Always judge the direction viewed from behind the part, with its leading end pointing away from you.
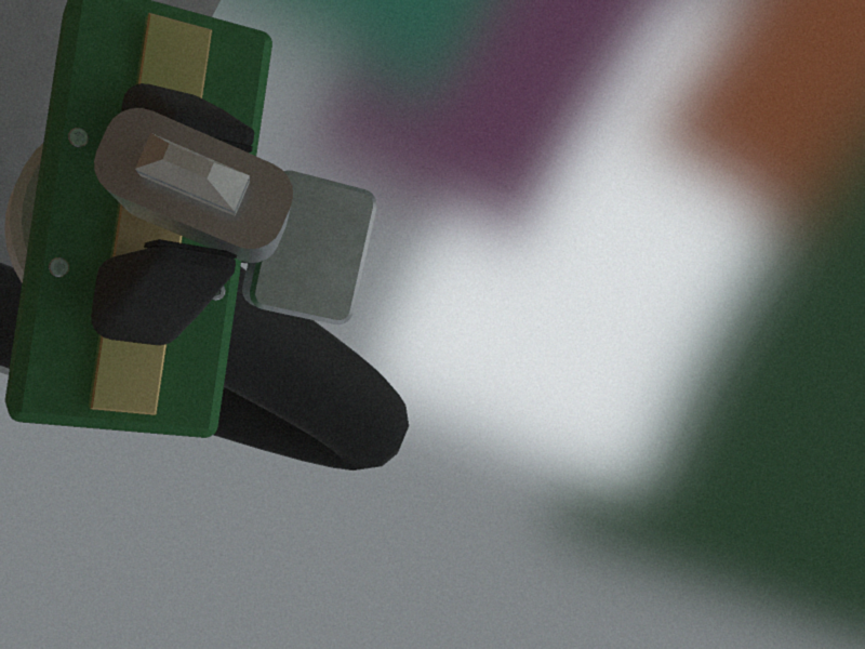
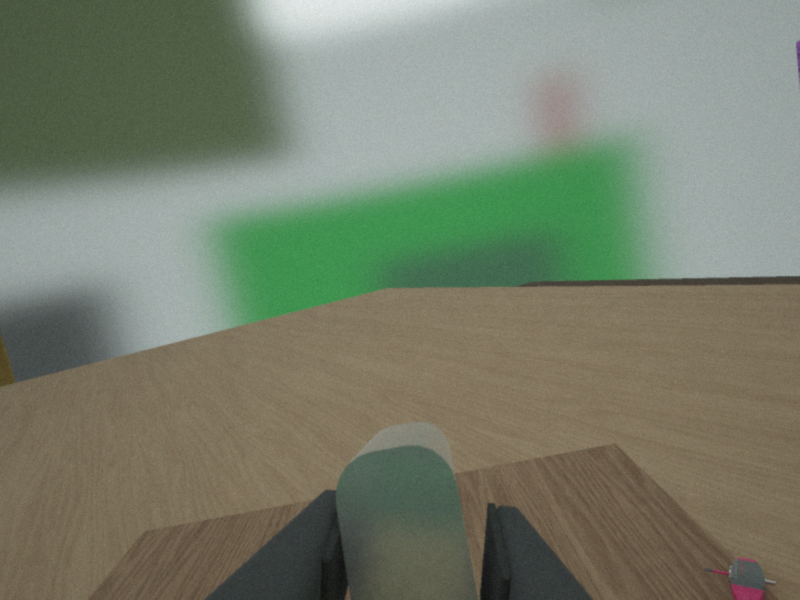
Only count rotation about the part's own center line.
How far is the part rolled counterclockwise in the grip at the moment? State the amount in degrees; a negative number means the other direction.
14
